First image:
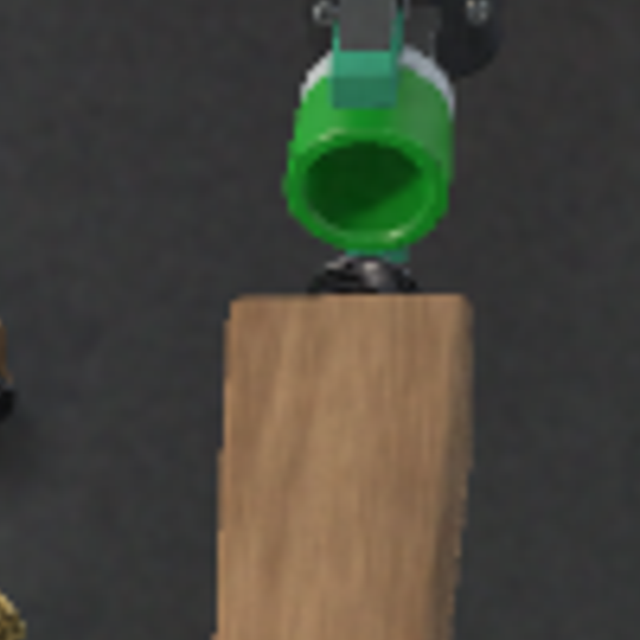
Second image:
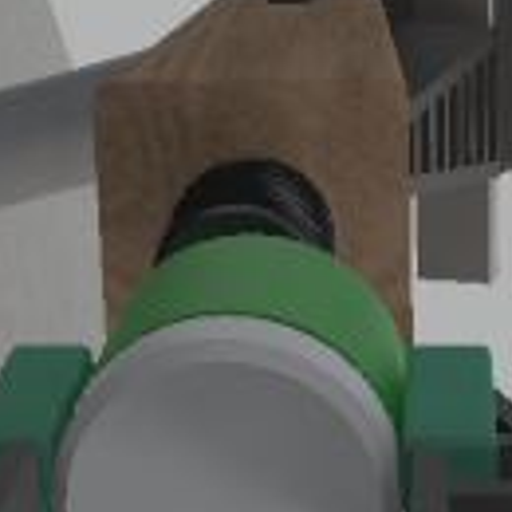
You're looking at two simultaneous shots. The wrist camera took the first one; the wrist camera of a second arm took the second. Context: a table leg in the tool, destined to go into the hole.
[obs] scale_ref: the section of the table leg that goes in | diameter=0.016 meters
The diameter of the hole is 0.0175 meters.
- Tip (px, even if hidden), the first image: (363, 294)
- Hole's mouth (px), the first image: (366, 192)
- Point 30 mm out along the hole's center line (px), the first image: (350, 334)
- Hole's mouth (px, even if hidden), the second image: (255, 377)
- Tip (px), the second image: (237, 290)
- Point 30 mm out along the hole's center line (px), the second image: (284, 256)
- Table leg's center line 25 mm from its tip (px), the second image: (261, 204)
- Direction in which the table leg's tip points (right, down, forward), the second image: [-0.08, 0.26, -0.96]
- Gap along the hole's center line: 18.8 mm
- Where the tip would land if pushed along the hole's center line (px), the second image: (214, 370)
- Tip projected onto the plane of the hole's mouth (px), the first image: (372, 209)
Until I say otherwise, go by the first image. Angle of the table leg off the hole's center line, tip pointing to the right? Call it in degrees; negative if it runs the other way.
-1
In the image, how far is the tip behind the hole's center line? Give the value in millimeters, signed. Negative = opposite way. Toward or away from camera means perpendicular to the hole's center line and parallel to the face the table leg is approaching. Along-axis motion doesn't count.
+3.1
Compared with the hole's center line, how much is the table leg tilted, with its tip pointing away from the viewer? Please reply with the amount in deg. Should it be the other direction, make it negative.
0
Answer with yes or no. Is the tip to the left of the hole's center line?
No
